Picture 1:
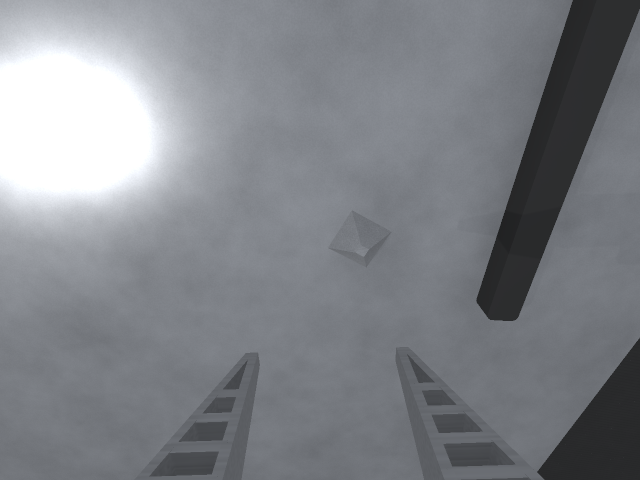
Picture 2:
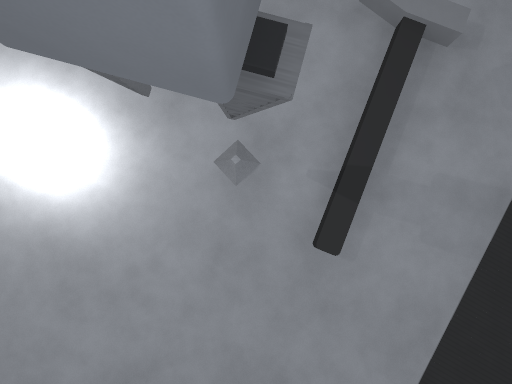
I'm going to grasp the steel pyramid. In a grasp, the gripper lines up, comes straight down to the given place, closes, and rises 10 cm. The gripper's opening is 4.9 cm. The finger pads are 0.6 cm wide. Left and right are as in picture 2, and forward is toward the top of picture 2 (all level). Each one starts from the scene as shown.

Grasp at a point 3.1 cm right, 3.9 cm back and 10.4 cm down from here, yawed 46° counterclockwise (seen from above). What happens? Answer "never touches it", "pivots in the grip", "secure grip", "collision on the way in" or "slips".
never touches it

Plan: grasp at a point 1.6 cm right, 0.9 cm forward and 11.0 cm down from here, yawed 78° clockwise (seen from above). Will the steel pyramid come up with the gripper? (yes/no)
no

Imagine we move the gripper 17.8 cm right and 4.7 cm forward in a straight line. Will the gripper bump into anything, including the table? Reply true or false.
false
